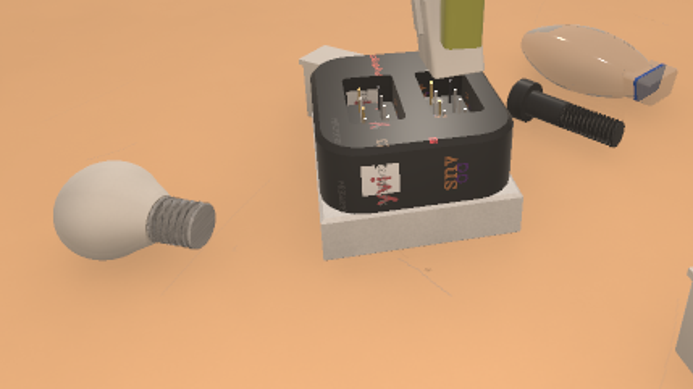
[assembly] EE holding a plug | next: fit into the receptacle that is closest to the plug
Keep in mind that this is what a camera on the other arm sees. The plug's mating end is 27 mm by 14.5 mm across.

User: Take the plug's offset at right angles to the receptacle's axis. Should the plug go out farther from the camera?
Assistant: No
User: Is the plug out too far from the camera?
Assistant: Yes
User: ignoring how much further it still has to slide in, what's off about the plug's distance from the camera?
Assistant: it's too far
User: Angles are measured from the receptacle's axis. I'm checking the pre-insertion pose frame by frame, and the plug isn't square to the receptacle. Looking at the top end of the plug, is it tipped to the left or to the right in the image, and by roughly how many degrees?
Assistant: To the left, about 7°
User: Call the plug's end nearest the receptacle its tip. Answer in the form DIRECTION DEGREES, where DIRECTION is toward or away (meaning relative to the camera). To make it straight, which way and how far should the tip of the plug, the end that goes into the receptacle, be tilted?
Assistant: away 10
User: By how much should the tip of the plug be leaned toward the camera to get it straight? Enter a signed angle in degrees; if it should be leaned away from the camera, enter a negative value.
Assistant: -10°
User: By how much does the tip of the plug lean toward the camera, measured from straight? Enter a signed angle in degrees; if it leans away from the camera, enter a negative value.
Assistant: 10°
